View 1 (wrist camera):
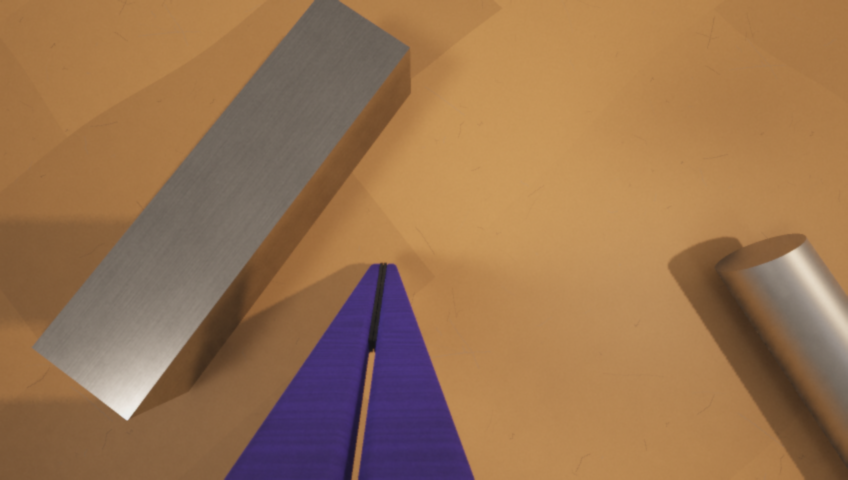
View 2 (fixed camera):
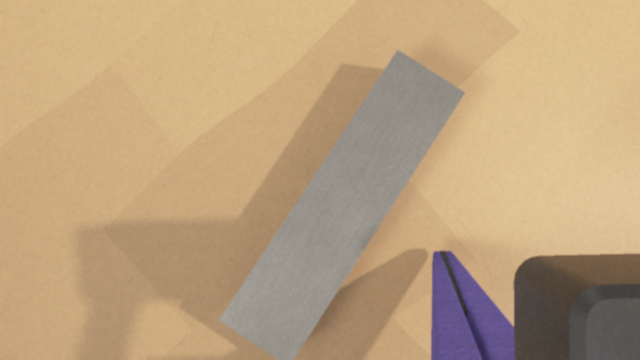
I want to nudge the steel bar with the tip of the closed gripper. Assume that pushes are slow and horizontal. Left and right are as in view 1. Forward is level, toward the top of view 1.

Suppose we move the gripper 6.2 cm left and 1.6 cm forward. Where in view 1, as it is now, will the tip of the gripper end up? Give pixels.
(193, 217)

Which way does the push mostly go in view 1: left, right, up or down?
left

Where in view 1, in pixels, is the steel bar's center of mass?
(252, 199)

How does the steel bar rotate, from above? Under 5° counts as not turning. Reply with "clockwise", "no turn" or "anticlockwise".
clockwise

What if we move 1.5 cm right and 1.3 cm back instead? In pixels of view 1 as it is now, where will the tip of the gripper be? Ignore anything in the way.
(430, 307)

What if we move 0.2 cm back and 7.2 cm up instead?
(339, 253)

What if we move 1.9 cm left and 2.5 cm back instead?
(321, 347)

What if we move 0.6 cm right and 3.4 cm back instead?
(402, 375)
